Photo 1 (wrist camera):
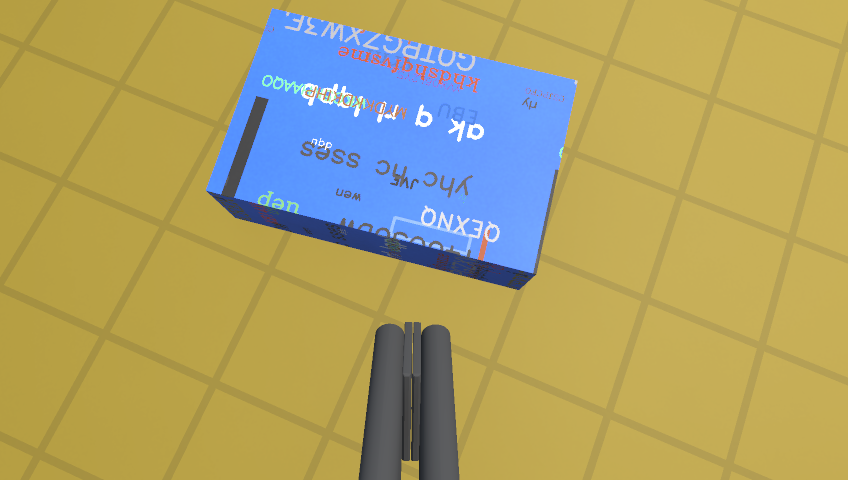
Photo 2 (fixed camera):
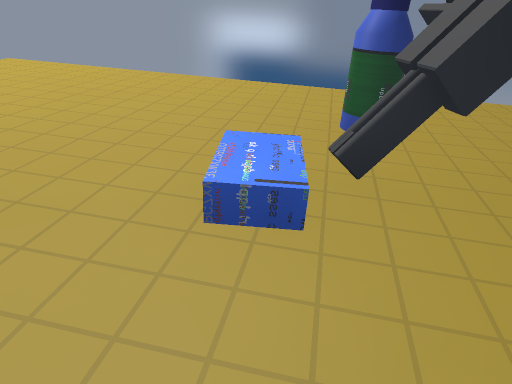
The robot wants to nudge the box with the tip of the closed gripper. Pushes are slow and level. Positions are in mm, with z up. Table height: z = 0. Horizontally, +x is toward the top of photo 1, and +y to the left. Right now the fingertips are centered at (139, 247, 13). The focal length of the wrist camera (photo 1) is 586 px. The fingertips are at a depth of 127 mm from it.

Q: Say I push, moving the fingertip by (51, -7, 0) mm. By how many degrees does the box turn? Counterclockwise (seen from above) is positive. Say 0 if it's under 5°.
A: 32
